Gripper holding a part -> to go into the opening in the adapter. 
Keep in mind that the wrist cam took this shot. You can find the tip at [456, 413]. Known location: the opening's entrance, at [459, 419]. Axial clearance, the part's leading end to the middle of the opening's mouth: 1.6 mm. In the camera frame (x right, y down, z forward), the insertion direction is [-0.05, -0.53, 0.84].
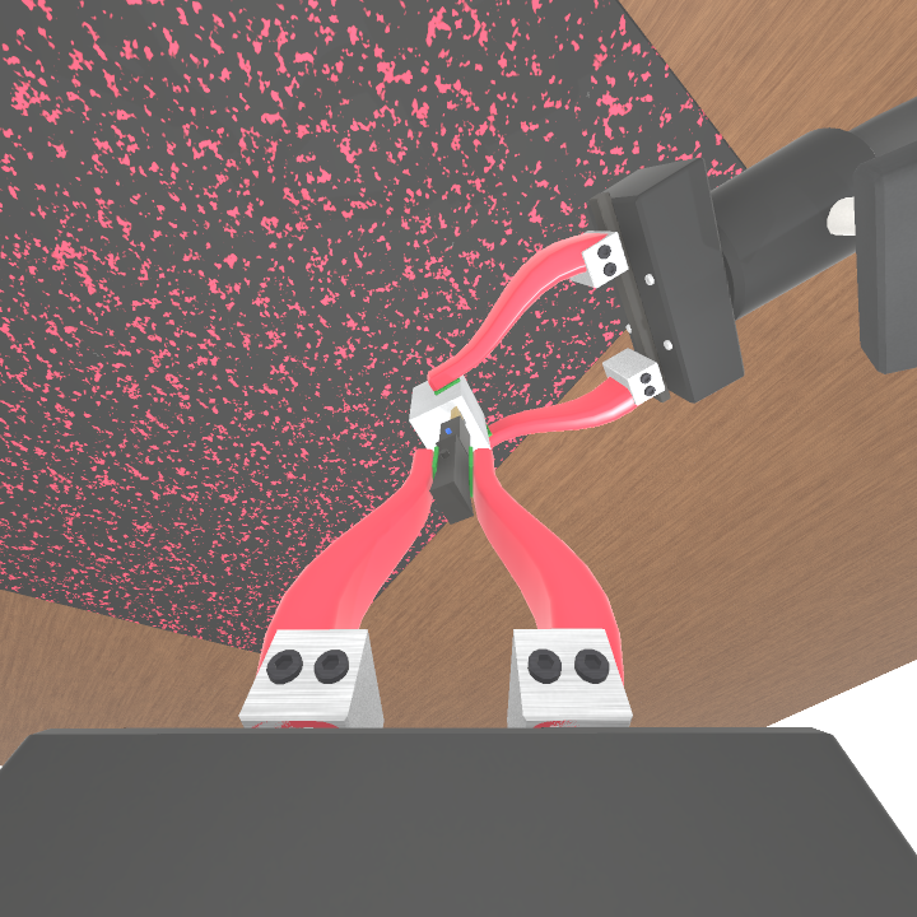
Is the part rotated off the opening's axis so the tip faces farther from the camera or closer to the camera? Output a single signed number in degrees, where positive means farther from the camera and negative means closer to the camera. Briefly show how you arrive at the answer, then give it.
If it were straight, the part would be seen about 26° from end-on
It's seen about 24° from end-on
Its back end leans 26 - 24 = 2° closer to the camera, so its tip points farther from the camera
Final answer: +2
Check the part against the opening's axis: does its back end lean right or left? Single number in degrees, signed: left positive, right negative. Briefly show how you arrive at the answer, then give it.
Tip at [456, 413]
50 mm back along its center line: [453, 467]
If it were straight, that would be at [461, 471]
The difference has a component of 6.9 px left
At about 2.68 px/mm, that's 6.9 / 2.68 = 2.6 mm
Its back end leans asin(2.6 / 50) = 3° that way, so its tip points right
Final answer: +3
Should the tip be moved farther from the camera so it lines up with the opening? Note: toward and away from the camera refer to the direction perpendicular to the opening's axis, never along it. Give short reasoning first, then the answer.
Tip at [456, 413], opening at [459, 419]
Gap along the axis ≈ 1.6 mm
Pushed straight in, it lands at [456, 411]
Its miss has a component of 7.5 px closer to the camera
Scale that way ≈ 1.89 px/mm
Offset = 7.5 / 1.89 = 4.0 mm
Final answer: yes
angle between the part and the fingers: 0°
